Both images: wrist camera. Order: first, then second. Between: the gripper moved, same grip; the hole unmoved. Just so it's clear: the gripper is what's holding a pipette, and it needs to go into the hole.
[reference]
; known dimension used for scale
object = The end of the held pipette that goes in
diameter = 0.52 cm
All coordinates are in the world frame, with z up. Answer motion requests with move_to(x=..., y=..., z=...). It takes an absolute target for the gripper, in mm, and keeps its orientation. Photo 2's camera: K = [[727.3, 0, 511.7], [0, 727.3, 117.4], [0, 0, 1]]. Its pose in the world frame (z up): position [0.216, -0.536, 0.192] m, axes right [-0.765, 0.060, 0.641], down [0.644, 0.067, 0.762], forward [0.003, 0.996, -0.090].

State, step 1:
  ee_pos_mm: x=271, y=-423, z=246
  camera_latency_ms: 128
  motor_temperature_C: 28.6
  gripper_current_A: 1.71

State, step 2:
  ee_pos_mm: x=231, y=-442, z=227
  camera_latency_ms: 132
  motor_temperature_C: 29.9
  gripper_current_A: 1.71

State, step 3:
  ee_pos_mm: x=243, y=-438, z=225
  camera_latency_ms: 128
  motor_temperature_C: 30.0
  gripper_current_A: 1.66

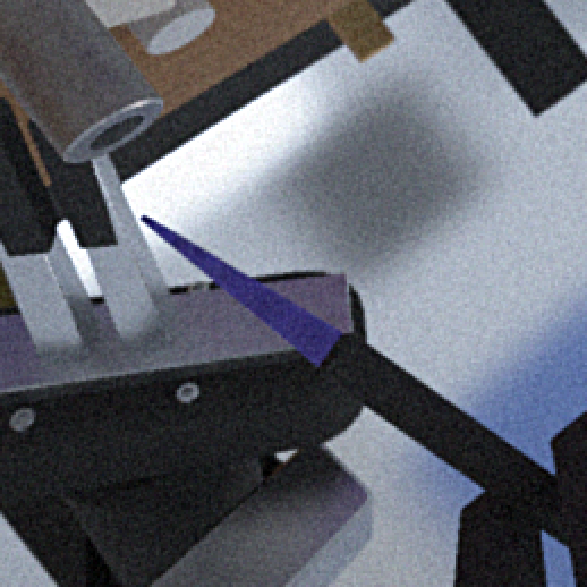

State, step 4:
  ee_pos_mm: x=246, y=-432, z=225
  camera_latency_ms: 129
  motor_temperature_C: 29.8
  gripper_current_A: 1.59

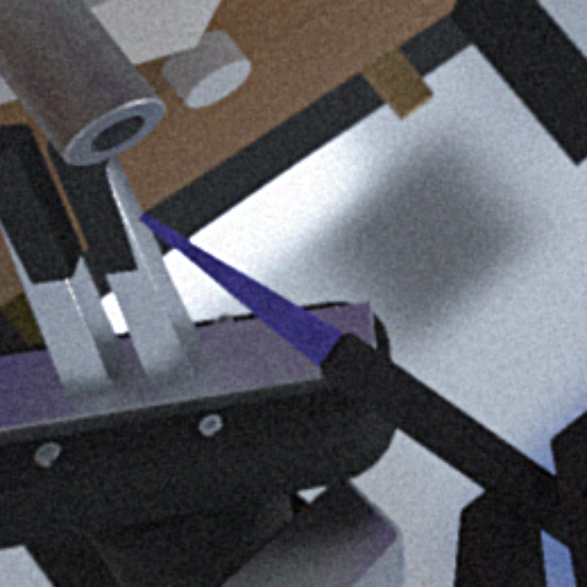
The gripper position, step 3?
x=243, y=-438, z=225
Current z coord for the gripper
225 mm
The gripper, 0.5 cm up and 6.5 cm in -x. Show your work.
Now at x=246, y=-432, z=225
Move by x=-65, y=0, z=5
x: 246 - 65 = 181
y: -432 + 0 = -432
z: 225 + 5 = 230
=> move_to(x=181, y=-432, z=230)
